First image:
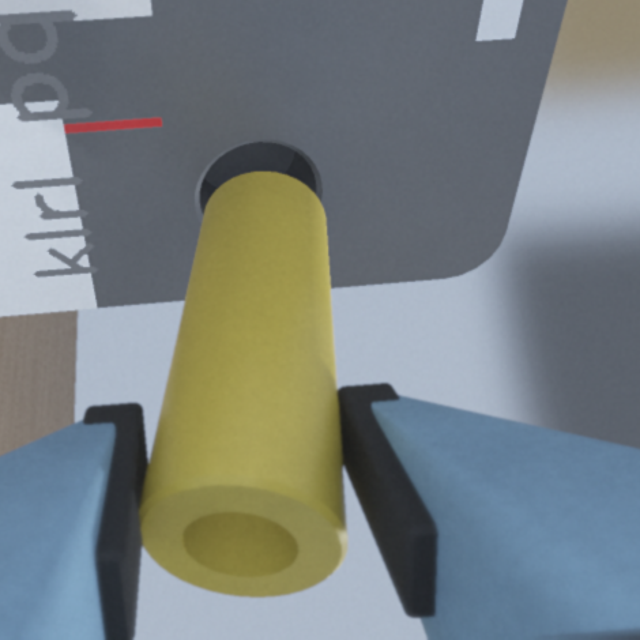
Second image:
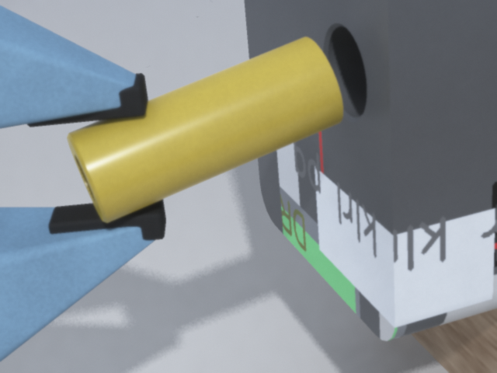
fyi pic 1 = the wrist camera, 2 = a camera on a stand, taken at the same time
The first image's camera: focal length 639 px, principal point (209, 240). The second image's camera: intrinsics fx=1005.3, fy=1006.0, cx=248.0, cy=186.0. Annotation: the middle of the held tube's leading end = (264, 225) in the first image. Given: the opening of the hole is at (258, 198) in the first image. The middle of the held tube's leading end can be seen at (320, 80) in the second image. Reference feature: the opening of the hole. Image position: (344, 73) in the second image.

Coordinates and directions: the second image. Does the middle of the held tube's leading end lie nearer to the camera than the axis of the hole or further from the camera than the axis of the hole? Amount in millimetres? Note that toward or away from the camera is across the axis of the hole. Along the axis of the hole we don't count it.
1 mm nearer

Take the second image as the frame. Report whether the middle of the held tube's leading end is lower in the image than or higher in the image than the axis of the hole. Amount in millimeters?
1 mm lower

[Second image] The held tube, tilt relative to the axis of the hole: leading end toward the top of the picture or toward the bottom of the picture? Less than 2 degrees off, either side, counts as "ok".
up

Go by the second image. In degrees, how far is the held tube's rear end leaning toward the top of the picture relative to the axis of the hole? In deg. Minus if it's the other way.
-10

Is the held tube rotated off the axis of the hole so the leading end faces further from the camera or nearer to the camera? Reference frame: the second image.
nearer
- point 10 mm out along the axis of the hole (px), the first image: (267, 230)
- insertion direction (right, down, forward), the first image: [-0.08, -0.56, 0.82]
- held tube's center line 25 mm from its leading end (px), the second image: (215, 124)
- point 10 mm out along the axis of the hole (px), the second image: (302, 81)
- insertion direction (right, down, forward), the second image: [0.93, -0.22, 0.29]
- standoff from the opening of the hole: 6 mm
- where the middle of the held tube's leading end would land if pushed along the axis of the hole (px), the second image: (347, 75)
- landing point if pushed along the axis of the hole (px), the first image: (258, 205)
